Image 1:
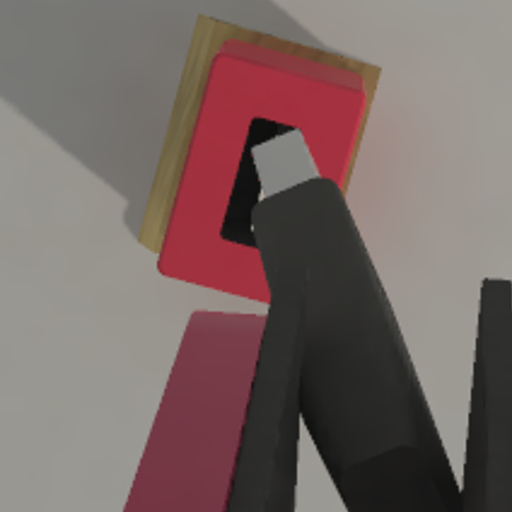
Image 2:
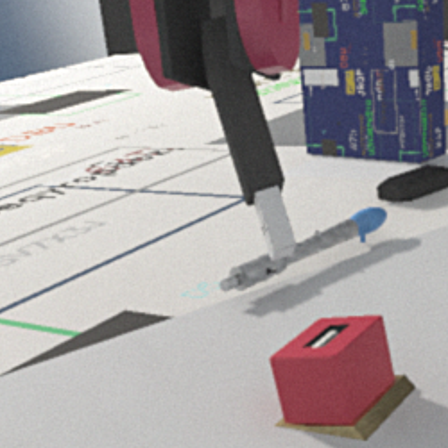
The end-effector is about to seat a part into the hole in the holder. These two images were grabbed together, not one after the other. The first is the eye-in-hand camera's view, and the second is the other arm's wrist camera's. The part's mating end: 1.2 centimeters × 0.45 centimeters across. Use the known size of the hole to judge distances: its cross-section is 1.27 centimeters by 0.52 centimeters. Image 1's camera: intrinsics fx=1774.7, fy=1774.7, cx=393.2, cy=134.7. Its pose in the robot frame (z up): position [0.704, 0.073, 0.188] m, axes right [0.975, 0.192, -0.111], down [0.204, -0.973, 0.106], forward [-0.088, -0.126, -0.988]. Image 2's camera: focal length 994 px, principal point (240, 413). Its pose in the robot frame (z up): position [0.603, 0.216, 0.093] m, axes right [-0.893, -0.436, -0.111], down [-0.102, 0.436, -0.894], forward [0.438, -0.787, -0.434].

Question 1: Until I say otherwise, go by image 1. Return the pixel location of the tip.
(299, 192)

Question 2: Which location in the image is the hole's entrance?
(260, 184)

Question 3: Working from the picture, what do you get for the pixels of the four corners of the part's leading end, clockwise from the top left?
(250, 147), (298, 126), (347, 236), (300, 256)

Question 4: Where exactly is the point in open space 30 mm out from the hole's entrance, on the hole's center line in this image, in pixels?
(244, 248)

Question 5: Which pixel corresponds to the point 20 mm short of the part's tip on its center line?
(338, 313)

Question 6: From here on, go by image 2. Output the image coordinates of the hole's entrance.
(326, 335)

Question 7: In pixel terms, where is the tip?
(283, 253)

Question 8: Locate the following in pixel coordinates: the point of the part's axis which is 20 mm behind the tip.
(253, 155)

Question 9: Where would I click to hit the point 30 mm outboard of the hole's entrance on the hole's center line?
(294, 189)

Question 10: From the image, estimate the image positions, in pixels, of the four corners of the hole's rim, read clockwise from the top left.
(301, 347), (329, 324), (351, 323), (323, 346)

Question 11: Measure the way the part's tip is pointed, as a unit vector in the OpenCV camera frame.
[0.30, 0.96, 0.01]

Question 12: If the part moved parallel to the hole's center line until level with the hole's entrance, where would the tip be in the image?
(304, 342)

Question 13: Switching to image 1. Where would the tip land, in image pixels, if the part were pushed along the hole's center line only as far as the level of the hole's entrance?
(304, 158)

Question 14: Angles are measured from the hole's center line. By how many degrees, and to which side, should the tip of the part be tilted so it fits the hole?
10° to the right

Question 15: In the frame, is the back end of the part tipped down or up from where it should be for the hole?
down

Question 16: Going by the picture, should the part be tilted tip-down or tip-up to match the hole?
tip-down

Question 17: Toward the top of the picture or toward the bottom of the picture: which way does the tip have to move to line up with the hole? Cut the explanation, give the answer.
down

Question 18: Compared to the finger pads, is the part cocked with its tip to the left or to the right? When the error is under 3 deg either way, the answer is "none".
left

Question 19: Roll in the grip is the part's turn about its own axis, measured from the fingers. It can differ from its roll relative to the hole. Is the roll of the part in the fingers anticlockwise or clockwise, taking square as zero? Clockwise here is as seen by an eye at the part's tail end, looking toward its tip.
anticlockwise

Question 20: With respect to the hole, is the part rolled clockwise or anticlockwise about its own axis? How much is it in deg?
38 deg anticlockwise

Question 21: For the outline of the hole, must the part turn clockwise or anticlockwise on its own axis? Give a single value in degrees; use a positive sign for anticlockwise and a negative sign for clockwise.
-38
